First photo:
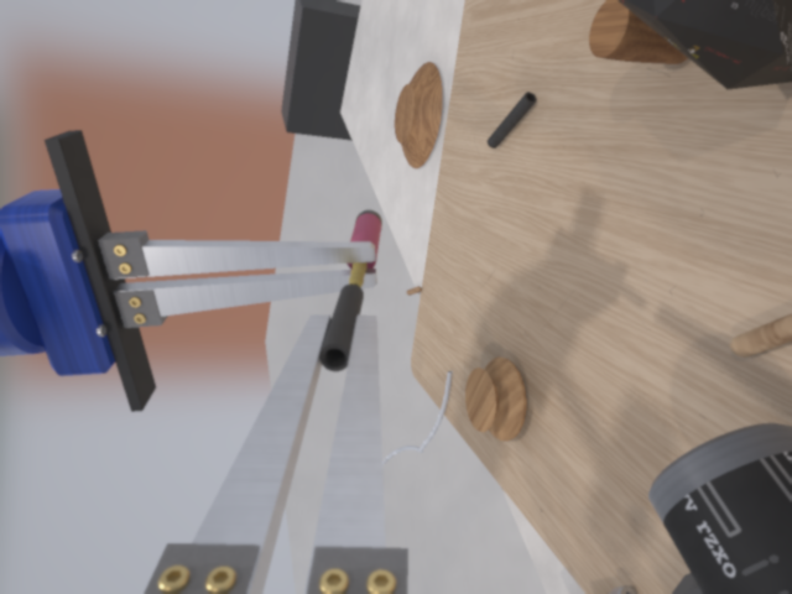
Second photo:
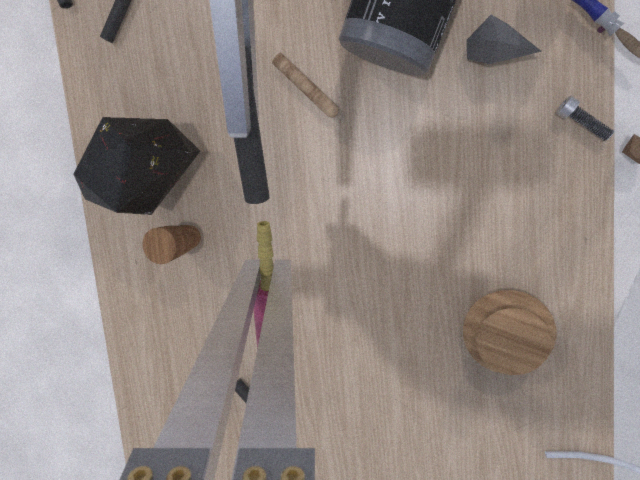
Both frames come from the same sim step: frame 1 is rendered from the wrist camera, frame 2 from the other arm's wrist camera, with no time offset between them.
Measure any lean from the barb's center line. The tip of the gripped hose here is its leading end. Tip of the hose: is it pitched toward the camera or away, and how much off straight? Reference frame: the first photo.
Away, 4°

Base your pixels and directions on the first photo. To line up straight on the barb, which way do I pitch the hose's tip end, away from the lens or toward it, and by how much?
Toward the lens, 4°

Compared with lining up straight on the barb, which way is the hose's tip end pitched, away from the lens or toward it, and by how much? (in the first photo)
Away from the lens, 4°

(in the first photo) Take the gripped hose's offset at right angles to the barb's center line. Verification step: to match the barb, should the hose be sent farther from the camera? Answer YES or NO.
YES
